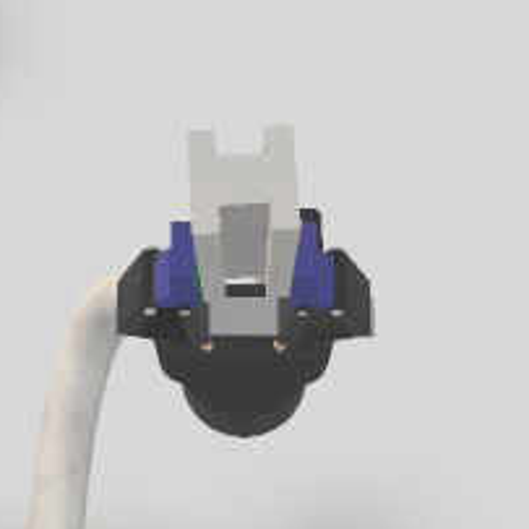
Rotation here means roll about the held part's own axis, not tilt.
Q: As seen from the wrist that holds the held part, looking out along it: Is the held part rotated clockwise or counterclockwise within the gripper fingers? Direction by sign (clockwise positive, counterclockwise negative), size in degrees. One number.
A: 4
